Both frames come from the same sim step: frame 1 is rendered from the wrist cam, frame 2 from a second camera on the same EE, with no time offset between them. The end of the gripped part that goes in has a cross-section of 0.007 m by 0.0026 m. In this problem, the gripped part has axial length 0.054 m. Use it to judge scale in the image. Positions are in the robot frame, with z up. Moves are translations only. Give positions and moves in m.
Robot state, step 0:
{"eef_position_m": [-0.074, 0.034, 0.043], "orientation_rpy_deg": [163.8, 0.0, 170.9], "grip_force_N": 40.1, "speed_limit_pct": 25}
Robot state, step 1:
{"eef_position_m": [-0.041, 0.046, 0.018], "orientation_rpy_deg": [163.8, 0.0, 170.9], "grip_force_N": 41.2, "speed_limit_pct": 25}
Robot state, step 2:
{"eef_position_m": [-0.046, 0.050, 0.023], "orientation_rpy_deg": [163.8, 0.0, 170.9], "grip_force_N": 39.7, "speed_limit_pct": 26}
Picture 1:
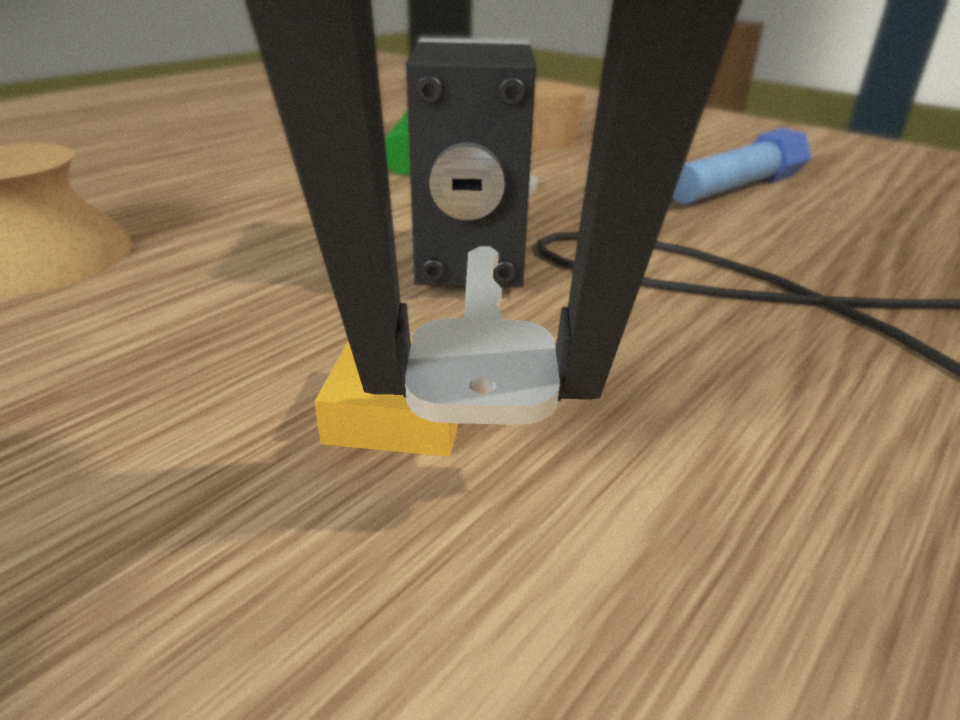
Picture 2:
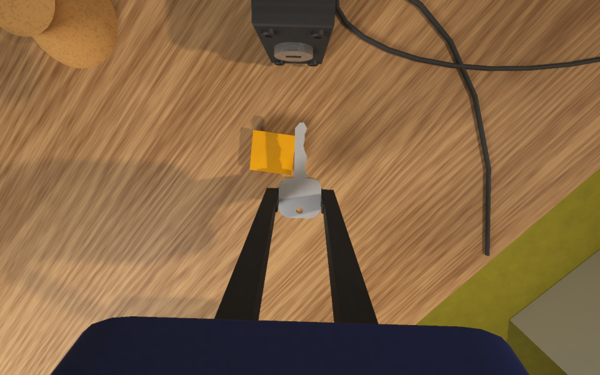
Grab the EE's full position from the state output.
[-0.046, 0.050, 0.023]
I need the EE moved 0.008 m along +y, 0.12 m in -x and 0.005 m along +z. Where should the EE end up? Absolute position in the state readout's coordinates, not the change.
[-0.166, 0.058, 0.028]
